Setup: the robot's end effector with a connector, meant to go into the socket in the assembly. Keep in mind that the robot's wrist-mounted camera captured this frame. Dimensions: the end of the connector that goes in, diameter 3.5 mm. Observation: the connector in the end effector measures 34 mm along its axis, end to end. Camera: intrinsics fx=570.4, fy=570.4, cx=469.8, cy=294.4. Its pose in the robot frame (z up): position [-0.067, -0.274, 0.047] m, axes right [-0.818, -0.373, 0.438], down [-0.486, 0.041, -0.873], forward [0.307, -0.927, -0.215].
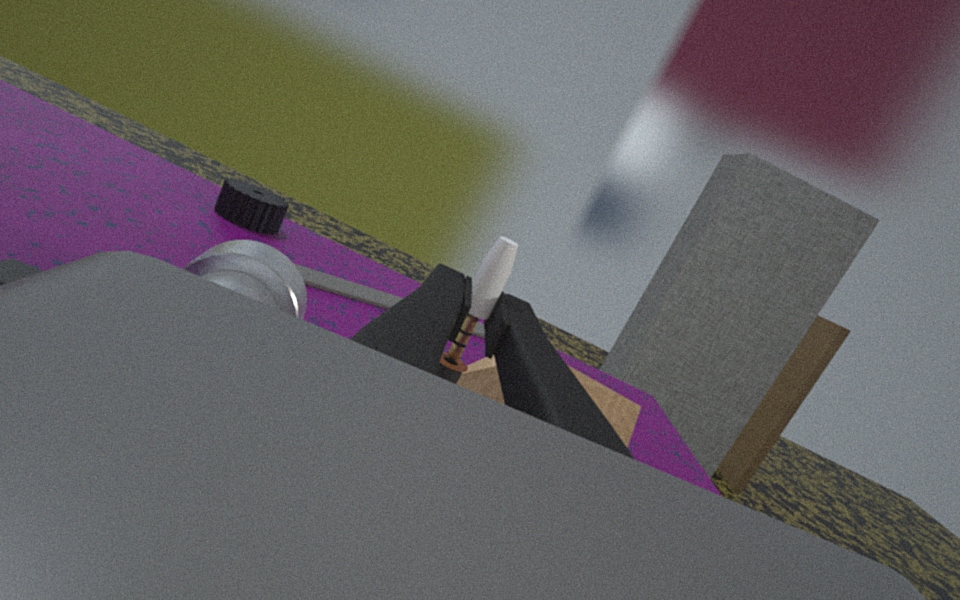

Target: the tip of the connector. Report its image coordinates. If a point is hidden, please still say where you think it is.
(452, 357)
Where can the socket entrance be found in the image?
(450, 361)
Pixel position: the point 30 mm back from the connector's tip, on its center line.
(502, 255)
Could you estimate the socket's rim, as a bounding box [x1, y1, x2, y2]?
[443, 356, 457, 365]
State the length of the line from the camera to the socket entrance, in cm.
14.8 cm
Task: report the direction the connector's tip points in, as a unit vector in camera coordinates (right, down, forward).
[-0.42, 0.87, 0.26]
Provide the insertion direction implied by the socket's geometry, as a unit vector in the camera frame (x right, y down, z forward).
[-0.44, 0.87, 0.22]
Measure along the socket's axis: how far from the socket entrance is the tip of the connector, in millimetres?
0.2 mm
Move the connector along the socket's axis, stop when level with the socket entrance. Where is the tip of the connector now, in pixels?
(452, 358)
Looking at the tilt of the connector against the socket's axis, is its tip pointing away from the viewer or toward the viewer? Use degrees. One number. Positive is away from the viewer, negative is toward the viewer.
3
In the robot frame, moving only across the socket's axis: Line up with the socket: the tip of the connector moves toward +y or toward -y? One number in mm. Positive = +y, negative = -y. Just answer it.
2.4
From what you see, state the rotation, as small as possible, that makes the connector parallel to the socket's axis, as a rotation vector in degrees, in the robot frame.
[3, 0, 0]
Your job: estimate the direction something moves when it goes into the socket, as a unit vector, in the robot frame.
[0.00, 0.00, -1.00]
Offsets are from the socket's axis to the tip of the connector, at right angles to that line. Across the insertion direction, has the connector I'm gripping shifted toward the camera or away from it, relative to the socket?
It has shifted away from the camera.
